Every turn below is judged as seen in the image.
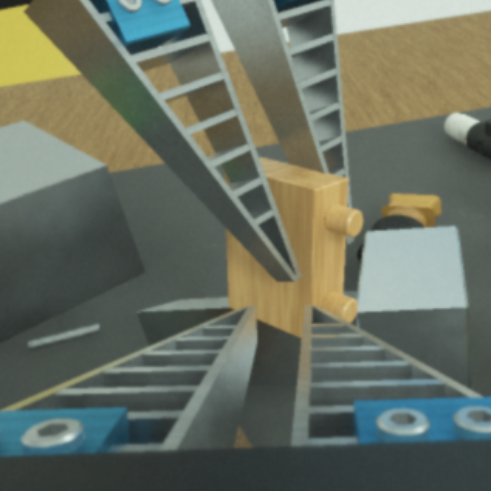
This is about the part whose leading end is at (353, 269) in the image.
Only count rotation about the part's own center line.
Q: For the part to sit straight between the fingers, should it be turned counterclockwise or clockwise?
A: counterclockwise
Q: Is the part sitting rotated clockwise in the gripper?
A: yes
